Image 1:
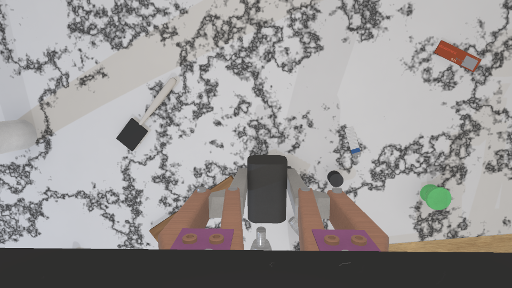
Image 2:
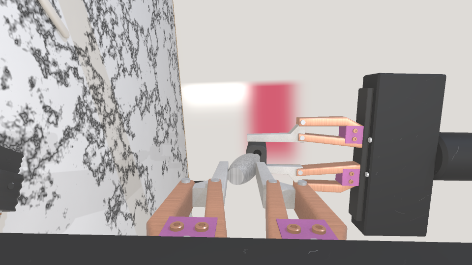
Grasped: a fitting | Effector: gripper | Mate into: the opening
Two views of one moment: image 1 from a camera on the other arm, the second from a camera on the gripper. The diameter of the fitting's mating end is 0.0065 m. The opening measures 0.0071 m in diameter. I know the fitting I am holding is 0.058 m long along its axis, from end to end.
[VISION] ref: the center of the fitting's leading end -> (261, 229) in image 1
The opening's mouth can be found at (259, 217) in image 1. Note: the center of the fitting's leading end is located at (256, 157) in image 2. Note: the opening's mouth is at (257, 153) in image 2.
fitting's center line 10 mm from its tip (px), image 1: (261, 240)
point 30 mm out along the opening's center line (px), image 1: (259, 256)
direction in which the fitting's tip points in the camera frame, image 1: [0.00, -0.88, -0.47]
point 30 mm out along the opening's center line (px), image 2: (256, 161)
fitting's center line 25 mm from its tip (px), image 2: (248, 164)
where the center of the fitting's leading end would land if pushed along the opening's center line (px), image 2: (256, 155)
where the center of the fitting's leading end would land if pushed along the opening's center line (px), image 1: (261, 216)
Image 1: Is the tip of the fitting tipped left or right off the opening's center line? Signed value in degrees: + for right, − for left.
0
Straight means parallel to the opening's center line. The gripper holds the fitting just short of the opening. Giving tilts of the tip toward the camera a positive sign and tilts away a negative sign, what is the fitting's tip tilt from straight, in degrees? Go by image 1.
+13°
